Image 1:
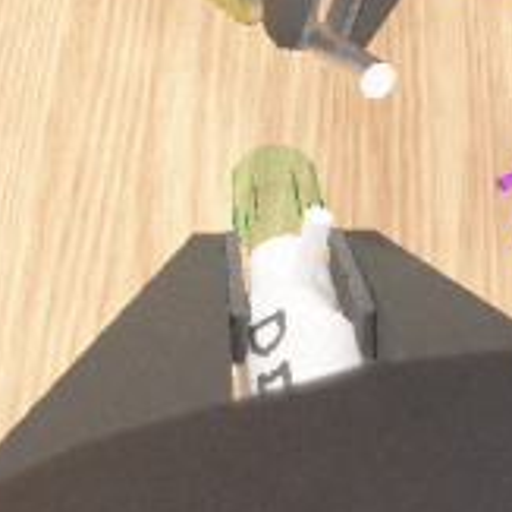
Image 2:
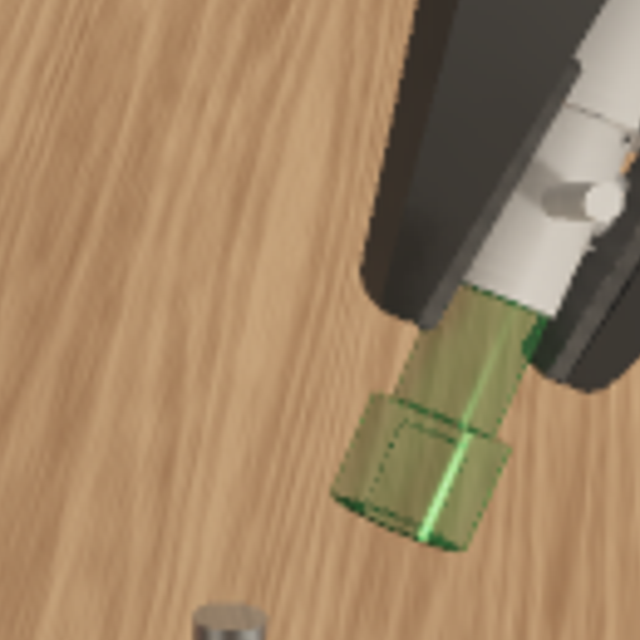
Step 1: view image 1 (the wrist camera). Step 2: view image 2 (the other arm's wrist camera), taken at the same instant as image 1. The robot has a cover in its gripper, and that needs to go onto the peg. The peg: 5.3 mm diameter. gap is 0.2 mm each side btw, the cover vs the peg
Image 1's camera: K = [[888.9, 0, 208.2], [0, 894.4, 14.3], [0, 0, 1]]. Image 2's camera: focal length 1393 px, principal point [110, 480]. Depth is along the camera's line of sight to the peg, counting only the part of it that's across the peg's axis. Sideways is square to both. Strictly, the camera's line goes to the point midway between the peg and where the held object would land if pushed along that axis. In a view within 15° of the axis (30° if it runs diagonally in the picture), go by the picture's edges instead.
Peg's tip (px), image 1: [378, 80]
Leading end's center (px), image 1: [273, 181]
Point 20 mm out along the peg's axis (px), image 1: [470, 141]
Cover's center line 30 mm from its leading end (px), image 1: [296, 336]
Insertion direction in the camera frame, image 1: [-0.38, -0.30, 0.88]
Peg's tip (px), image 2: [229, 616]
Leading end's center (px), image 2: [396, 523]
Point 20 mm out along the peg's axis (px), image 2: [239, 335]
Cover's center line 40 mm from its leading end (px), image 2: [610, 34]
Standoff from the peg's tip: 2.2 mm
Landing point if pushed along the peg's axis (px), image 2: [394, 549]
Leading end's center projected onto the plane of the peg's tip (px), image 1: [266, 173]
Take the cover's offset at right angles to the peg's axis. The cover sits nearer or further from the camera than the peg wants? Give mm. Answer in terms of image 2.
Further, 16.2 mm.
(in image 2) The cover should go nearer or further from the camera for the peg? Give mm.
Nearer, 16.2 mm.
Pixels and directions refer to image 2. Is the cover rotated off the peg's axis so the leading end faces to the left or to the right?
Left
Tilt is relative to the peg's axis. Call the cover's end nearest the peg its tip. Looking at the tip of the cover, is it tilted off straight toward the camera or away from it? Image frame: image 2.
Toward
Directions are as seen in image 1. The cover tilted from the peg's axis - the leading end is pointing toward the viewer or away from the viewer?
Away
